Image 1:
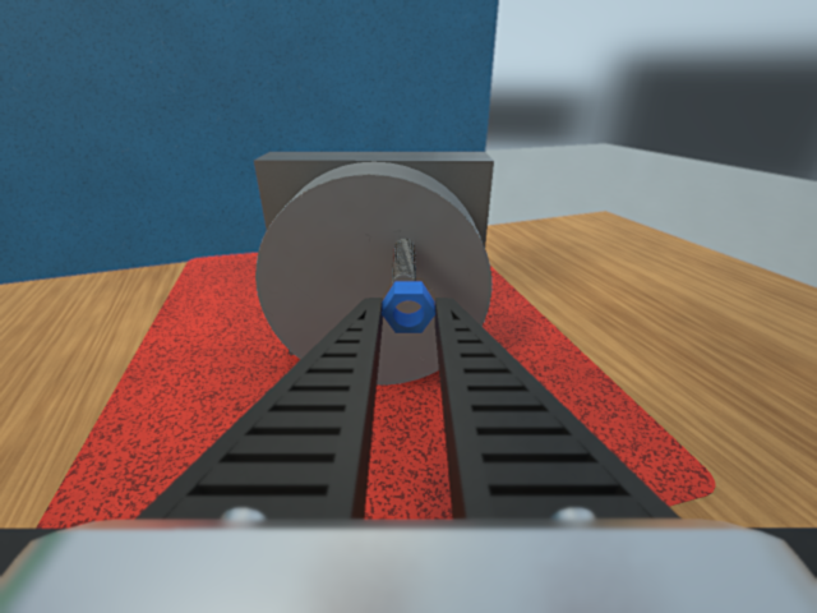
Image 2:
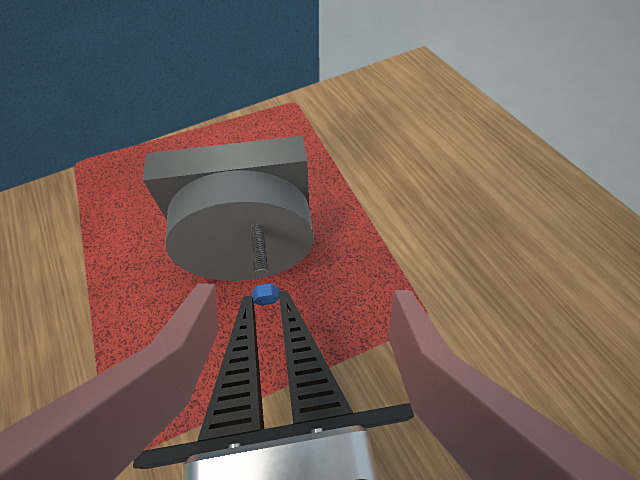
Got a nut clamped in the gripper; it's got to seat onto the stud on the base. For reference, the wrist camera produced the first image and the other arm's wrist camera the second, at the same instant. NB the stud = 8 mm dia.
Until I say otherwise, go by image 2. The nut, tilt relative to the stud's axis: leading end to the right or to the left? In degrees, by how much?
left, 0.9°
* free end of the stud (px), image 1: [403, 285]
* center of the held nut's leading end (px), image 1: [408, 301]
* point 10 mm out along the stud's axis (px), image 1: [403, 301]
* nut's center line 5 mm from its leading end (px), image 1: [408, 310]
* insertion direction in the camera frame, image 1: [0.00, -0.50, 0.87]
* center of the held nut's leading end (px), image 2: [265, 288]
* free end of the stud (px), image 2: [261, 272]
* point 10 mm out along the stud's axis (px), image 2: [262, 288]
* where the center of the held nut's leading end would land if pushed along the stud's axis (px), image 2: [263, 272]
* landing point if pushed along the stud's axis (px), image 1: [408, 284]
